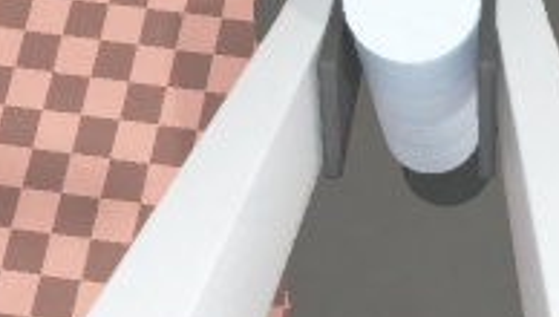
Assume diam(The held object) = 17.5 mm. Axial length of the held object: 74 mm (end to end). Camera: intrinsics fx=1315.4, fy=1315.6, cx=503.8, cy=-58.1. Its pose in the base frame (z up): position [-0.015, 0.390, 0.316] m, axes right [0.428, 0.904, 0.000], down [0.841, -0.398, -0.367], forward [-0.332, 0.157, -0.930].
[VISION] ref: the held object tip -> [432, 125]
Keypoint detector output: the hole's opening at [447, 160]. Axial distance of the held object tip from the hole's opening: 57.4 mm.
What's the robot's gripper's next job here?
Move the held object 5.9 mm toward the top of the picture. Then slide it straight in.

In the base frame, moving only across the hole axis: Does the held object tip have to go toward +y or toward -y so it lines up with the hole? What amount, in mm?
+y, 2.8 mm

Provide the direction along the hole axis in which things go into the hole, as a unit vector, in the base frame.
[0.00, 0.00, -1.00]

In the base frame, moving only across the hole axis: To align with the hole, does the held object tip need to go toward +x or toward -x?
-x

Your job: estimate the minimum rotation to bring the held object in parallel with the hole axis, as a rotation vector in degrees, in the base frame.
[0, -1, 0]
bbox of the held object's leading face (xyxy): [384, 78, 480, 173]
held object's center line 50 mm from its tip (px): [420, 48]
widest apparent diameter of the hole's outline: 92 px
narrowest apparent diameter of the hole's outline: 90 px
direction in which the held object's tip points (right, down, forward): [-0.02, 0.35, 0.94]
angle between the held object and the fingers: 46°
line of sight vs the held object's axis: 13°
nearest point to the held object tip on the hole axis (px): [434, 93]
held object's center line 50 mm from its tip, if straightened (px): [415, 43]
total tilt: 1°
